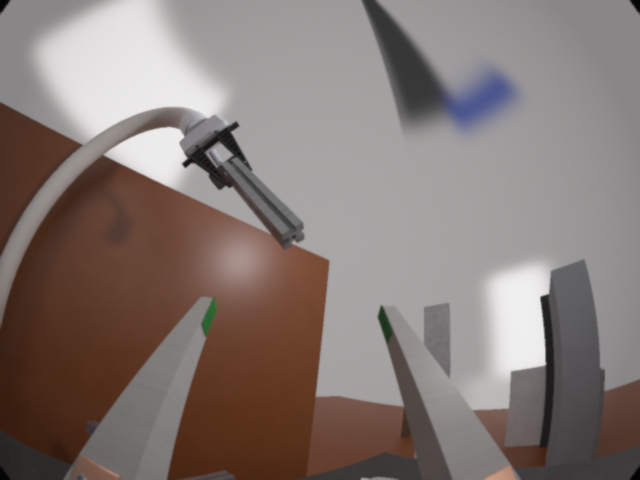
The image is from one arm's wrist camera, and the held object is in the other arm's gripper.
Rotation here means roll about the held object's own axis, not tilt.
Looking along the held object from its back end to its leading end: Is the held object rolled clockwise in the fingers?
No

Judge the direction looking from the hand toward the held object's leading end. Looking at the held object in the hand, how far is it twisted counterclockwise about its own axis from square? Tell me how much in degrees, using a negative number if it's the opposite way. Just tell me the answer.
+17.7

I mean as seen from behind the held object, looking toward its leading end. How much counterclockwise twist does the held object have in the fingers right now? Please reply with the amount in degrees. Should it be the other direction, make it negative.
+17.7
